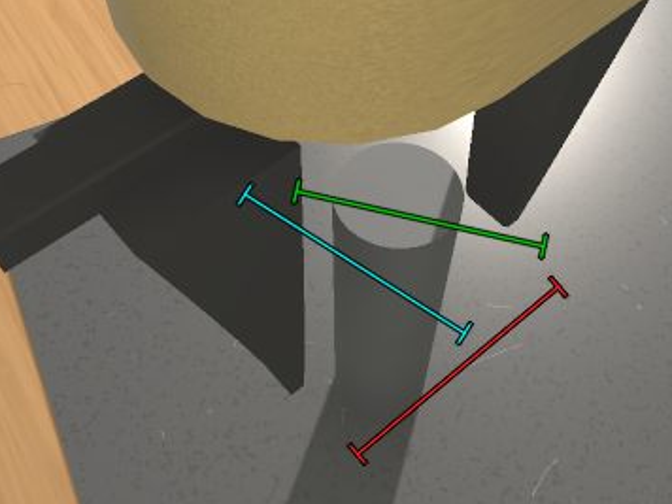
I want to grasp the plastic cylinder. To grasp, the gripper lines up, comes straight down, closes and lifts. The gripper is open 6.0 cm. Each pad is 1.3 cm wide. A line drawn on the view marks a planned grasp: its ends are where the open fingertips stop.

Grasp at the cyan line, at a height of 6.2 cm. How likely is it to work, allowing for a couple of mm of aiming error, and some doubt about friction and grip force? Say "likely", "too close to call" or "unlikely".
likely
